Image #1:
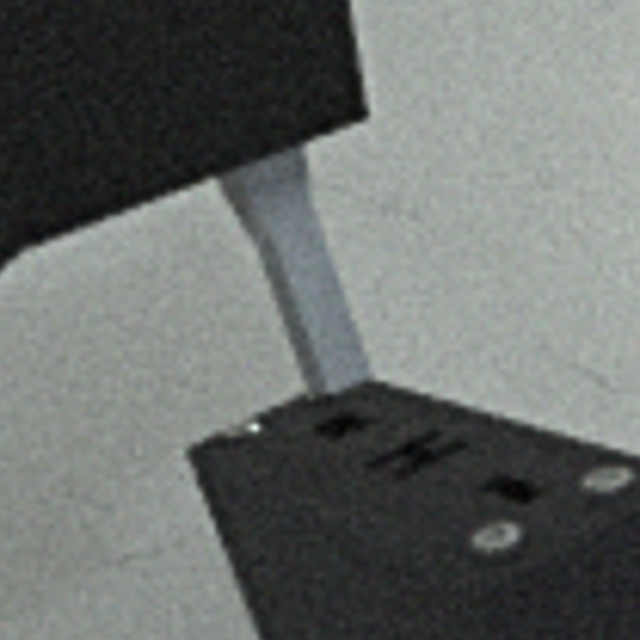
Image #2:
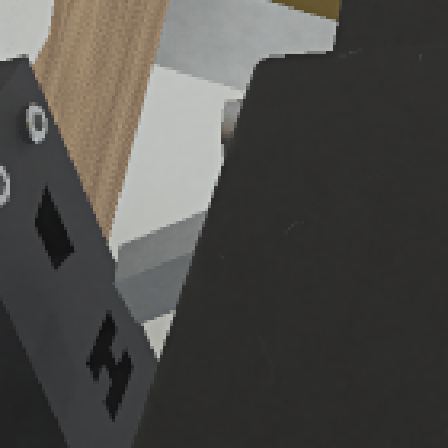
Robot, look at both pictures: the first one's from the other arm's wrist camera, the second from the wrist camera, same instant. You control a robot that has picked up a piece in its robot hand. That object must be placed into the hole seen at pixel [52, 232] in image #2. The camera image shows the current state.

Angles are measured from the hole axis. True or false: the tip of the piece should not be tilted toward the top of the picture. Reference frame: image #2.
False
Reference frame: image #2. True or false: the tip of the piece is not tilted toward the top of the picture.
True
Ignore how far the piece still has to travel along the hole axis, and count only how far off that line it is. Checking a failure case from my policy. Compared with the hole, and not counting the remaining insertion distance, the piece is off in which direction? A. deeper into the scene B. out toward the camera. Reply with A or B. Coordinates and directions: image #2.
A
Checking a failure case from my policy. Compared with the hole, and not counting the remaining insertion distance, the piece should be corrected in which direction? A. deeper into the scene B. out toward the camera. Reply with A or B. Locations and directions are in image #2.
B
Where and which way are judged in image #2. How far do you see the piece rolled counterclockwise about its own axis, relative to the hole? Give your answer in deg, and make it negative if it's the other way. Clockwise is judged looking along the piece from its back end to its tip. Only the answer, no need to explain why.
0
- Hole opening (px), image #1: (340, 426)
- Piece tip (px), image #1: (338, 385)
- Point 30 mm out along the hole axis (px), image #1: (242, 141)
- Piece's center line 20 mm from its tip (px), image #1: (266, 184)
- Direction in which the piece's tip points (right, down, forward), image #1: [0.34, 0.90, 0.28]
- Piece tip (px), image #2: (130, 290)
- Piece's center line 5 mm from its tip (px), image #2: (172, 273)
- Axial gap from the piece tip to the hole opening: 6.4 mm
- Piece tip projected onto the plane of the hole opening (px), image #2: (74, 304)
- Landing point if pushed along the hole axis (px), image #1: (359, 445)
